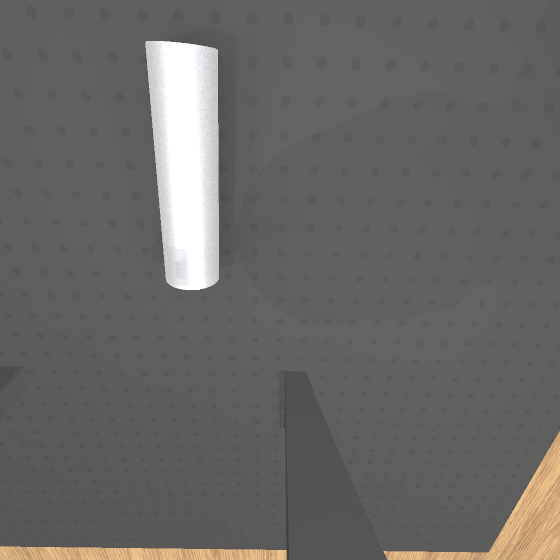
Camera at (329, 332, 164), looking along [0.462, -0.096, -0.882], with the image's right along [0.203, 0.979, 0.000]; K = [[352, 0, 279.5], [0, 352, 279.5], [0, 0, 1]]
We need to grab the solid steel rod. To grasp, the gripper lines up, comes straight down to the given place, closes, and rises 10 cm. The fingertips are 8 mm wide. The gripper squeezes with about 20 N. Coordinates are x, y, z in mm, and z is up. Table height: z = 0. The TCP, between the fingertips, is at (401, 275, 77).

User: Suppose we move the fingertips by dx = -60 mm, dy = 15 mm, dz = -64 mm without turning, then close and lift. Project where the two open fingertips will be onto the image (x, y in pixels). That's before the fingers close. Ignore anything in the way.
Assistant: (85, 148) and (286, 153)

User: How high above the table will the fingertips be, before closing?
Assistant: 13 mm

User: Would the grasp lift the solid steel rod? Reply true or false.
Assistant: true

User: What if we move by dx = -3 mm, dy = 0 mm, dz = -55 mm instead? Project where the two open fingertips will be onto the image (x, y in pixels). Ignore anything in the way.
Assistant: (101, 285) and (278, 289)
